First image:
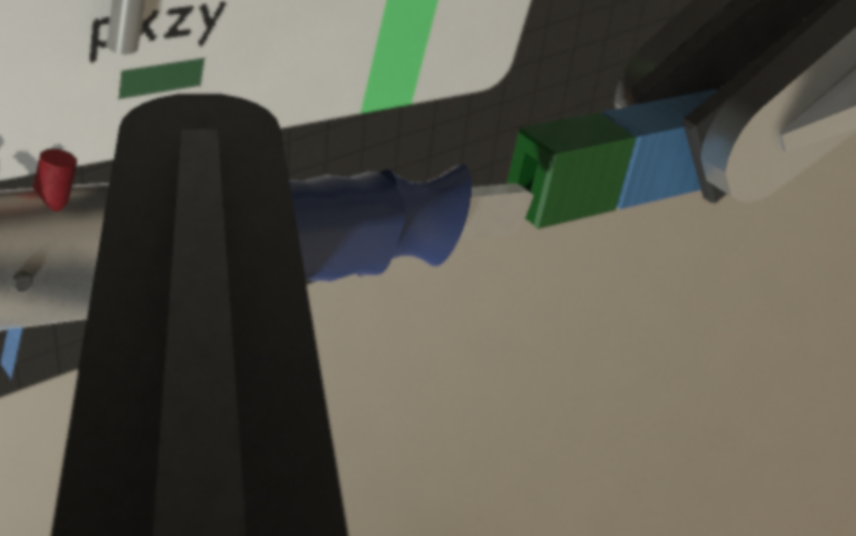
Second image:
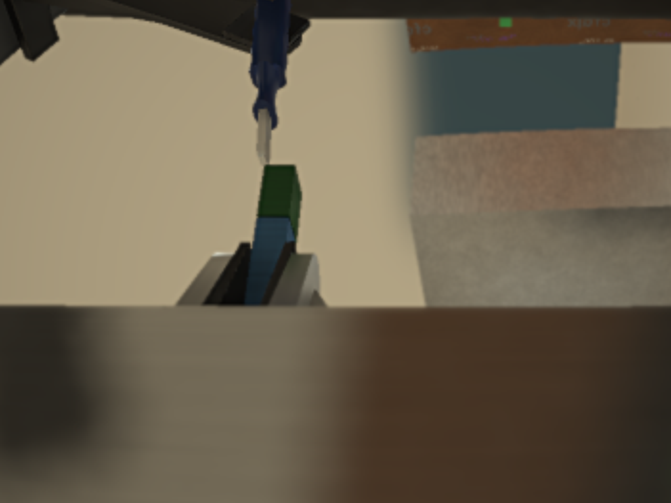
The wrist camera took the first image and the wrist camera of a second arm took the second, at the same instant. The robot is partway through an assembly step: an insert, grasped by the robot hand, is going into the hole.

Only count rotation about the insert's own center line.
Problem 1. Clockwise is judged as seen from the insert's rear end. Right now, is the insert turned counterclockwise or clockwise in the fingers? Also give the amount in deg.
5° clockwise
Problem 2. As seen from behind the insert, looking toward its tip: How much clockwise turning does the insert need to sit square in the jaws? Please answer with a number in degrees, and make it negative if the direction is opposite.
-5
